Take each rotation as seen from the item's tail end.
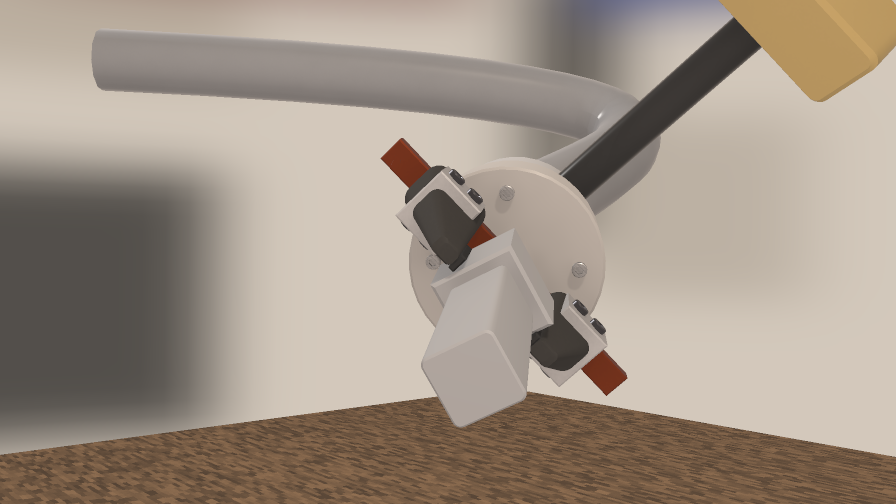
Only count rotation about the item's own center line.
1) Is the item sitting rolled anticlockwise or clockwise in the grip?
Anticlockwise
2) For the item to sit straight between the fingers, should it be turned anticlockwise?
No
